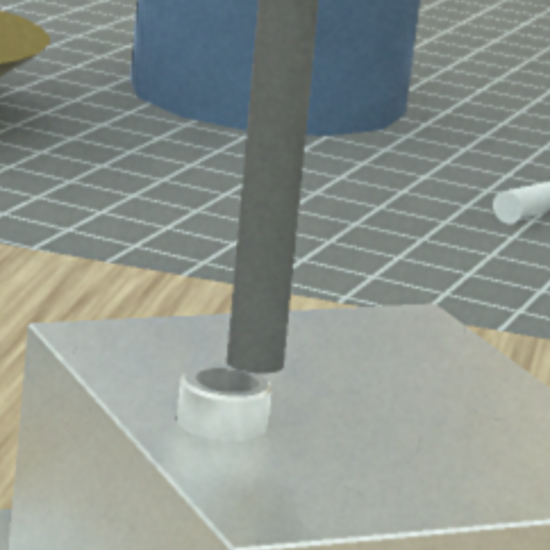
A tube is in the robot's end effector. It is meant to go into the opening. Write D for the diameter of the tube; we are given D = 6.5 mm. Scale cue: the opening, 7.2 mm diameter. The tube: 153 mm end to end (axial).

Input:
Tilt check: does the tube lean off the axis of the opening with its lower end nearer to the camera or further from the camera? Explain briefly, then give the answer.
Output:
Lower end at (255, 363)
30 mm back along its center line: (279, 104)
If it were straight, that would be at (284, 107)
The difference has a component of 2.9 px further from the camera
At about 2.3 px/mm, that's 2.9 / 2.3 = 1.3 mm
Its back end leans asin(1.3 / 30) = 2° that way, so its lower end points nearer to the camera
So: nearer
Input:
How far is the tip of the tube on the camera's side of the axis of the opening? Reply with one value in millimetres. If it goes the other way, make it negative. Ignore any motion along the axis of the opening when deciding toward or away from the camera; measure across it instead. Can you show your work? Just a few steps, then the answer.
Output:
Lower end at (255, 363), opening at (226, 380)
Gap along the axis ≈ 3.1 mm
Pushed straight in, it lands at (252, 389)
Its miss has a component of 6.0 px nearer to the camera
Scale that way ≈ 3.25 px/mm
Offset = 6.0 / 3.25 = 1.8 mm
So: 1.8
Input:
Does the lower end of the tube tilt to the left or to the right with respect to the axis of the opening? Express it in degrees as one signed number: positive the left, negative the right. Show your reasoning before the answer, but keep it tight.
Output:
Lower end at (255, 363)
30 mm back along its center line: (279, 104)
If it were straight, that would be at (284, 107)
The difference has a component of 5.5 px to the left
At about 9.13 px/mm, that's 5.5 / 9.13 = 0.6 mm
Its back end leans asin(0.6 / 30) = 1° that way, so its lower end points to the right
So: -1
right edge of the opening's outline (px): (258, 383)
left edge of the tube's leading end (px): (226, 361)
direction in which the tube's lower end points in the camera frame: [-0.08, 0.97, 0.22]
